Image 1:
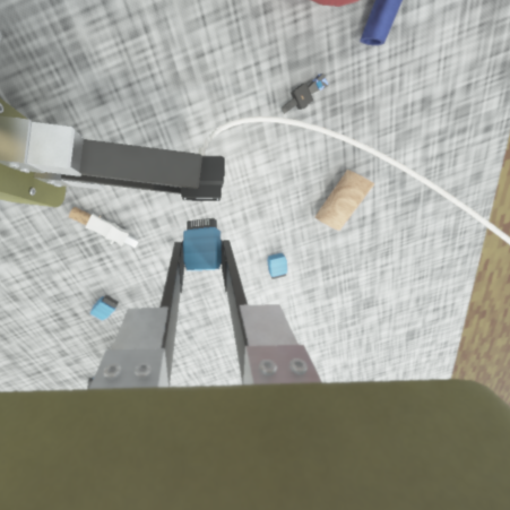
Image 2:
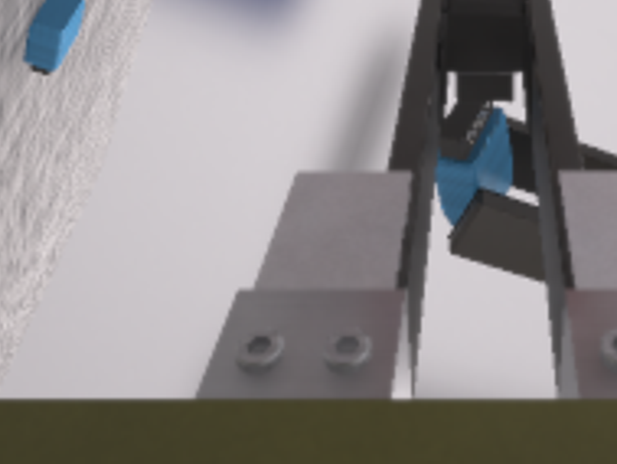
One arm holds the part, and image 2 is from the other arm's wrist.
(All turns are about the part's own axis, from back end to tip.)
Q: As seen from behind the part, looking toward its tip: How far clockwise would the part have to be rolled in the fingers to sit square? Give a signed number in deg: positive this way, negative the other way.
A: 21

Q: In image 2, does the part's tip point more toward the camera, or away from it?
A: Toward

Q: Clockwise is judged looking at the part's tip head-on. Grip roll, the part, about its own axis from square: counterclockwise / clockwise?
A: Clockwise

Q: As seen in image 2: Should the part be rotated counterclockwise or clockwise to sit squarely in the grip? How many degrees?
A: Counterclockwise, 21°
